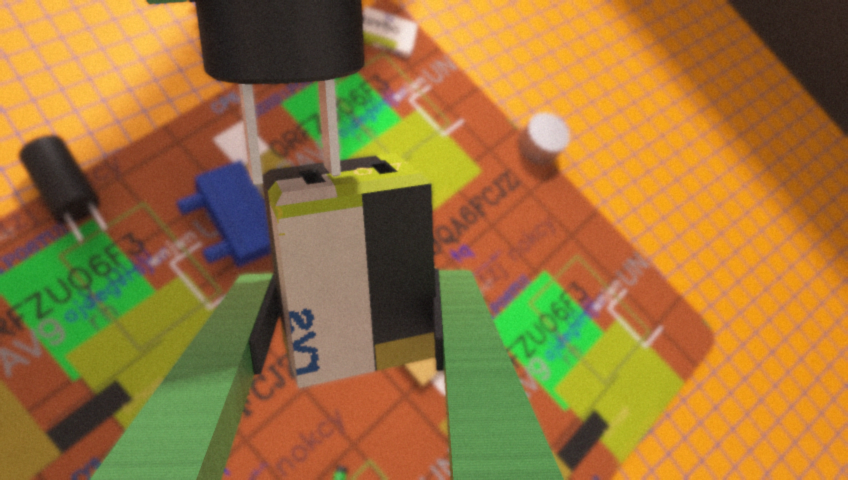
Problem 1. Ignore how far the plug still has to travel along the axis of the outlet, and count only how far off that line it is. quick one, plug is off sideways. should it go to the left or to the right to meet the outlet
to the right
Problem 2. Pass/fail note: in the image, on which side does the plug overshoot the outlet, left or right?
Left
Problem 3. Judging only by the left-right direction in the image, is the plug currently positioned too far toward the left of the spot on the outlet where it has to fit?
Yes
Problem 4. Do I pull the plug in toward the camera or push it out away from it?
Push it out away from the camera, 5.0 mm.
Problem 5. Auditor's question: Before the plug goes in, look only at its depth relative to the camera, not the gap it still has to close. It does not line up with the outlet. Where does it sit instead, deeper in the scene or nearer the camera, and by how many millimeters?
Nearer the camera, 5.0 mm
